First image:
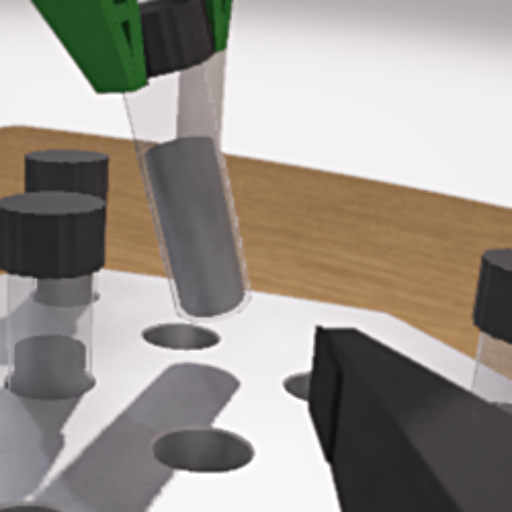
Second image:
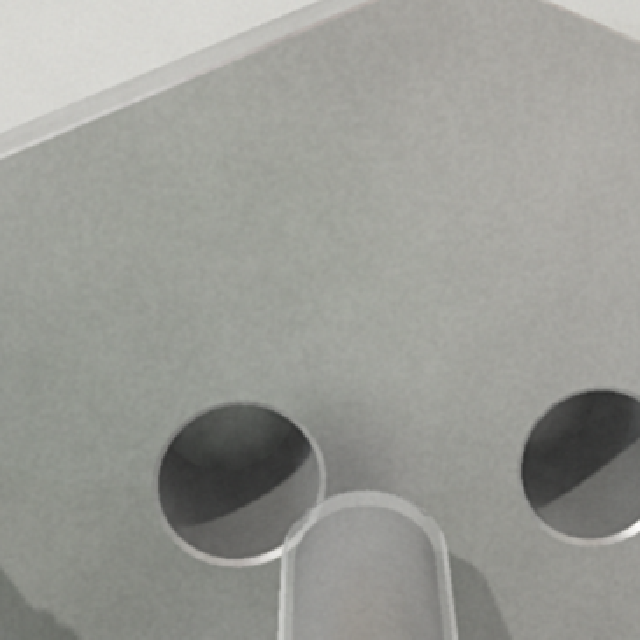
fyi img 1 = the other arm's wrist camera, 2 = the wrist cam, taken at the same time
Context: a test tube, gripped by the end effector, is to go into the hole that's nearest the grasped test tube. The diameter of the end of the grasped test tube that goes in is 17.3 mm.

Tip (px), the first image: (214, 306)
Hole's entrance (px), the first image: (181, 336)
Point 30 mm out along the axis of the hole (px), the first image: (188, 212)
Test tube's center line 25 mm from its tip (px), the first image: (191, 202)
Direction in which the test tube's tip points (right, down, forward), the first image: [0.22, 0.83, 0.52]
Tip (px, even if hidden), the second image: (364, 552)
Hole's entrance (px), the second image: (239, 484)
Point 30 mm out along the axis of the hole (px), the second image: (258, 600)
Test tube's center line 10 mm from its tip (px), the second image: (366, 617)
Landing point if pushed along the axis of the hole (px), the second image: (349, 511)
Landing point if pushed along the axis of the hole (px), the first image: (210, 354)

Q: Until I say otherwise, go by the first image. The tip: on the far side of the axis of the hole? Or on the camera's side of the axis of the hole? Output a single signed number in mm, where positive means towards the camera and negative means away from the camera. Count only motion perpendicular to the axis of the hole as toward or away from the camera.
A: 10.8

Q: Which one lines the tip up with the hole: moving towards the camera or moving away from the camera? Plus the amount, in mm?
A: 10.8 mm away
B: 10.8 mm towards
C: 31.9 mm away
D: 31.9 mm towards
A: A

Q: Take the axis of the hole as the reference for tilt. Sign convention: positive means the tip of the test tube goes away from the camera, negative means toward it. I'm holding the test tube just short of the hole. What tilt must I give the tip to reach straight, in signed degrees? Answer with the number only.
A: -8.5

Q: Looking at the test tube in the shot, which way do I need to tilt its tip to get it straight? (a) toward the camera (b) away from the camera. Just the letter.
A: a

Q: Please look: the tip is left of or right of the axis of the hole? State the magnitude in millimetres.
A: 7.2 mm right

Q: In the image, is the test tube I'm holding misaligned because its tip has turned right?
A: Yes

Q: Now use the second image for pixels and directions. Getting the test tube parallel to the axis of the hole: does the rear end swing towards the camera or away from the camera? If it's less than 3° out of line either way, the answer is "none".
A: Towards

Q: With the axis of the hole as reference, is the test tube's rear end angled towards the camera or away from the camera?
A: Away

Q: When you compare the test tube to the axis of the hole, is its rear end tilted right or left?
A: Left

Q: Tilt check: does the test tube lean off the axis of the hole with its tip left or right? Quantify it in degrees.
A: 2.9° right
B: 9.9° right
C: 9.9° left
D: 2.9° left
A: B
